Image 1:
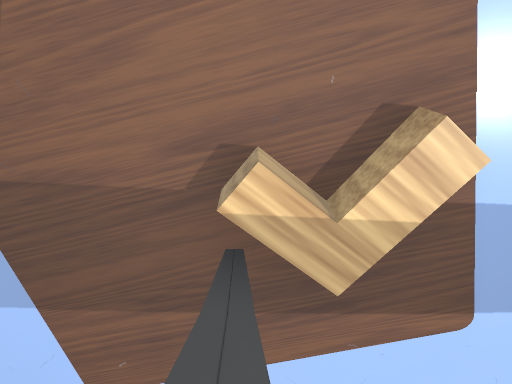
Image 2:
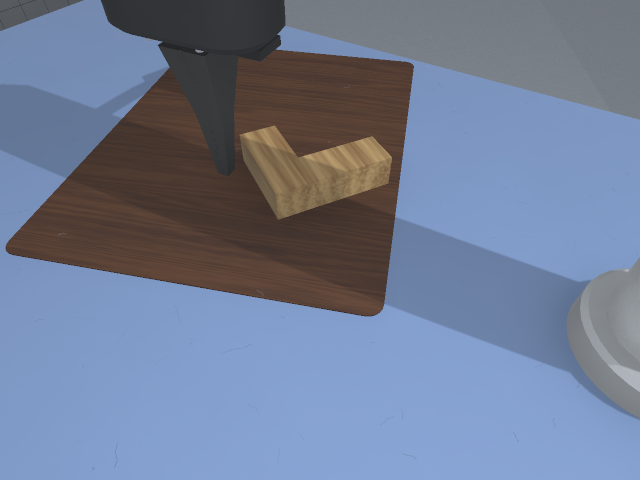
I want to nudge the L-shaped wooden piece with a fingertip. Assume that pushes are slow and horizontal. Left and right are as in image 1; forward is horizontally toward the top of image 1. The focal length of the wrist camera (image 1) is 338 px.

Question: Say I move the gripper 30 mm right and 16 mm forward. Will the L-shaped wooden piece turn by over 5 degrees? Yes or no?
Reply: No

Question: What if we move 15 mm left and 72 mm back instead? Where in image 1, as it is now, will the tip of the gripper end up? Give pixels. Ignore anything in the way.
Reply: (212, 357)
